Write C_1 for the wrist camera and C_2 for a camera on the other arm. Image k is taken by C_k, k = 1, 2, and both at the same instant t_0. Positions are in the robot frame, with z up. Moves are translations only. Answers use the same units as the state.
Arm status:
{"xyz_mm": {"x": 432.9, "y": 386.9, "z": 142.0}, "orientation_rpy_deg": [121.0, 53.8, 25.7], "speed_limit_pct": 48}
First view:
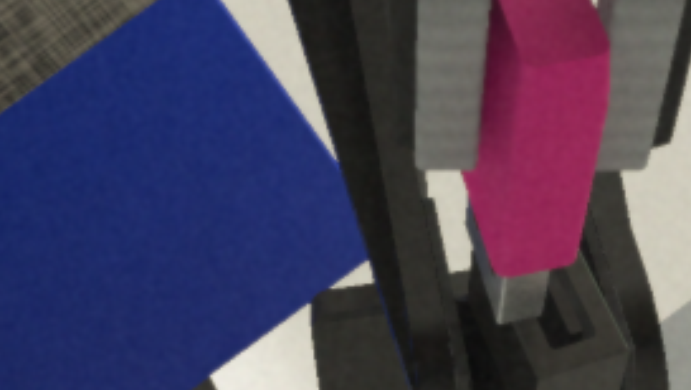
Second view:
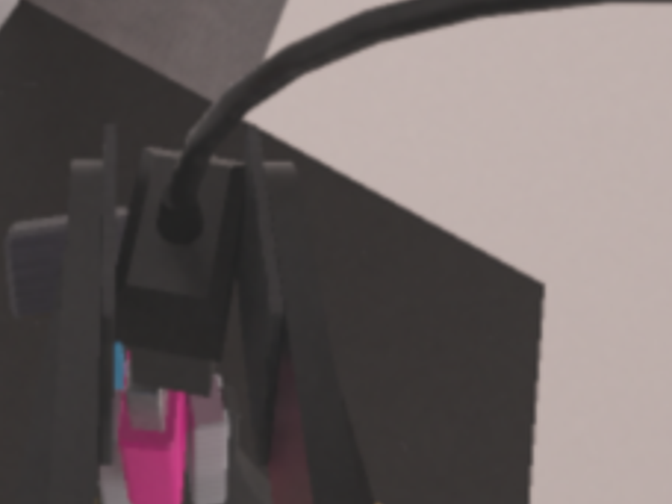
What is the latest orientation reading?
[121.0, 53.8, 25.7]
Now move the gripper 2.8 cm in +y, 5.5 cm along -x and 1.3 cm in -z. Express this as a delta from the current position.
{"x": -55.0, "y": 28.0, "z": -13.0}
